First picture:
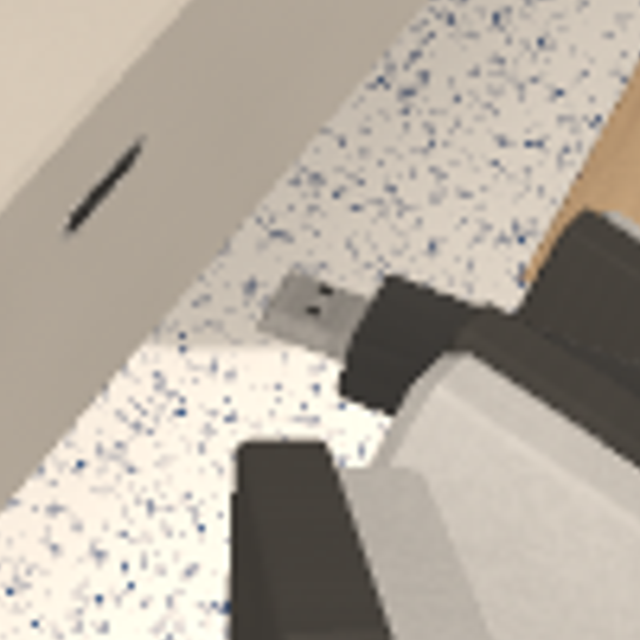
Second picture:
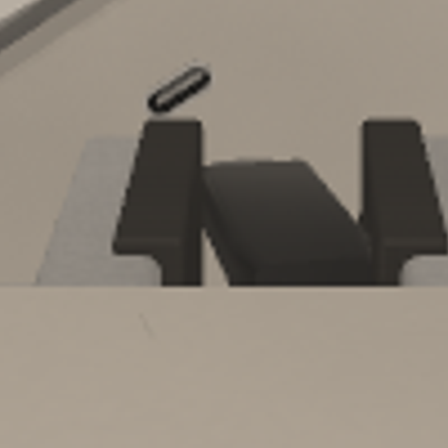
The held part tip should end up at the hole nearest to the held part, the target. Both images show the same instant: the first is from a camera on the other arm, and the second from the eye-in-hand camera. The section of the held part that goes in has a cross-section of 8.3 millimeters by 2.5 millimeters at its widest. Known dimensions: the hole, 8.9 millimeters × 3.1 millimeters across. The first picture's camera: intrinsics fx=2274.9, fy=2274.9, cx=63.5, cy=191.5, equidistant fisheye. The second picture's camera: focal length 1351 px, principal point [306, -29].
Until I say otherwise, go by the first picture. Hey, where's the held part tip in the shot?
[274, 299]
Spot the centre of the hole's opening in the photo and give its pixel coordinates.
[103, 188]
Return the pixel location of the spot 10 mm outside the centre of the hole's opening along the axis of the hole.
[213, 262]
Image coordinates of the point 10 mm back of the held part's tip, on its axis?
[398, 345]
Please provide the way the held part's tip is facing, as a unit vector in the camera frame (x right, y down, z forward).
[-0.91, -0.34, 0.22]
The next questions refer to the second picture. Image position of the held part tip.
[241, 169]
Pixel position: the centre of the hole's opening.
[178, 90]
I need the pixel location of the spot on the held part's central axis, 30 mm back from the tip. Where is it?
[293, 251]
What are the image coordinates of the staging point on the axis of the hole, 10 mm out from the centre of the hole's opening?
[172, 121]
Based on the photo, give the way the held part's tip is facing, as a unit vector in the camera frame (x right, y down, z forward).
[-0.21, -0.11, 0.97]
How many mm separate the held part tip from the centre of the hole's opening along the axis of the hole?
13.3 mm
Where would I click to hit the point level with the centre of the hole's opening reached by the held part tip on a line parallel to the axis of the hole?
[245, 126]
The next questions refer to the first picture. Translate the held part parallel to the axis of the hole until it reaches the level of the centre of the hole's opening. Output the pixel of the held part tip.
[134, 205]
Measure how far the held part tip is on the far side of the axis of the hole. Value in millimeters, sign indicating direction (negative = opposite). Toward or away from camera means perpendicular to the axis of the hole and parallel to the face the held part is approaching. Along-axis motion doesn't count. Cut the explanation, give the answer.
+9.4
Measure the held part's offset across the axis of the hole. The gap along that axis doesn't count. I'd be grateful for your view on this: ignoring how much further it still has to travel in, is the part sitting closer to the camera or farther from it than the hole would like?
farther
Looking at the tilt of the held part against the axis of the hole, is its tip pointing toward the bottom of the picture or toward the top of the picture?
down
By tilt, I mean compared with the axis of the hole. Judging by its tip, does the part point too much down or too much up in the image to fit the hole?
down
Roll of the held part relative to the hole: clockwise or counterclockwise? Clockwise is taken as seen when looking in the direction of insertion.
clockwise
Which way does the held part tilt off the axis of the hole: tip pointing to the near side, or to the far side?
near side
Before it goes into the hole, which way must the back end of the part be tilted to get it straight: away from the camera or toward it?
The back end must be tilted 4.9° toward the camera.
